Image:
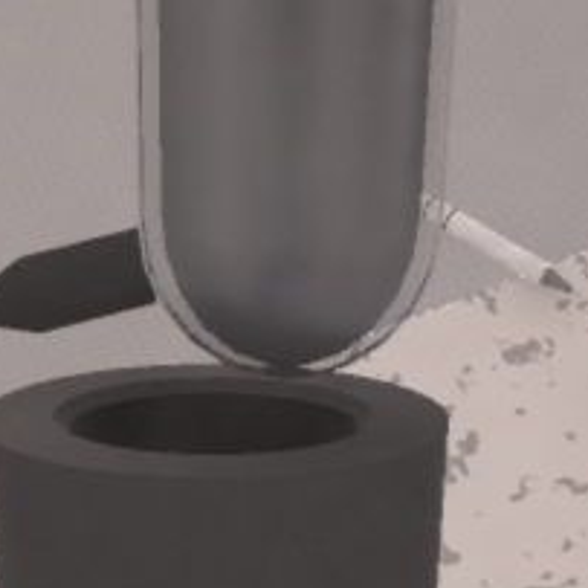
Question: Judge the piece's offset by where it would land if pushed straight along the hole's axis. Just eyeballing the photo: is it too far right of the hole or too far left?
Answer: It's too far right.
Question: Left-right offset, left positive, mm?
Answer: -5.4 mm
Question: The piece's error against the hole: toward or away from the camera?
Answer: Toward
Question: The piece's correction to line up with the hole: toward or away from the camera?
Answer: Away
